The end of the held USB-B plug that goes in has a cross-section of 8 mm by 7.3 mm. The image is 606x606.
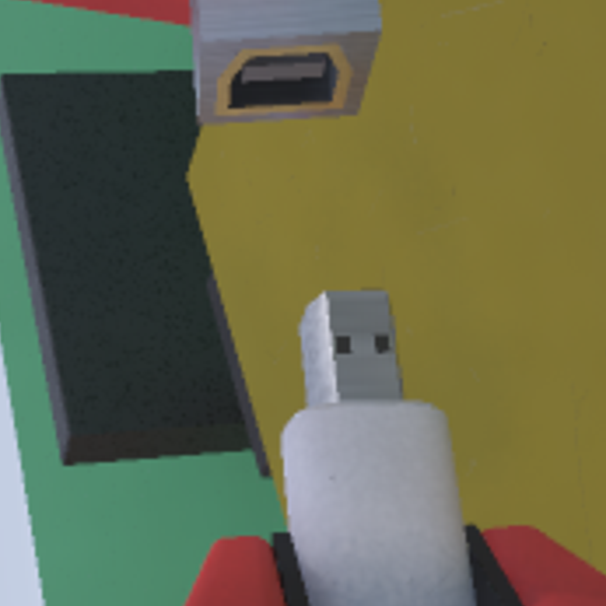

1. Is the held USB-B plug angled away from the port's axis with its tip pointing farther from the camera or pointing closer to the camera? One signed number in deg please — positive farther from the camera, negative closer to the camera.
7
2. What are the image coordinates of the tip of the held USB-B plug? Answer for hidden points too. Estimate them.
(347, 306)
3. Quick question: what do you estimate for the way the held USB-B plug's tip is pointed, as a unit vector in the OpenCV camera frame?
[-0.02, -0.91, 0.41]
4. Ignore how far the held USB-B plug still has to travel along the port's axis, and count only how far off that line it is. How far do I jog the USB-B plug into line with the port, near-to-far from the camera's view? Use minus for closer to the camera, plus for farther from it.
-25 mm
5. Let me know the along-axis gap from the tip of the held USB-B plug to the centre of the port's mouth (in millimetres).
11
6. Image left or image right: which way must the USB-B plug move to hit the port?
Image left
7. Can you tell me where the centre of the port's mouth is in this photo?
(283, 80)
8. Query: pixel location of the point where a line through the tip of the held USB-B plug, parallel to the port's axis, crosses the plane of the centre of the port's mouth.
(337, 205)
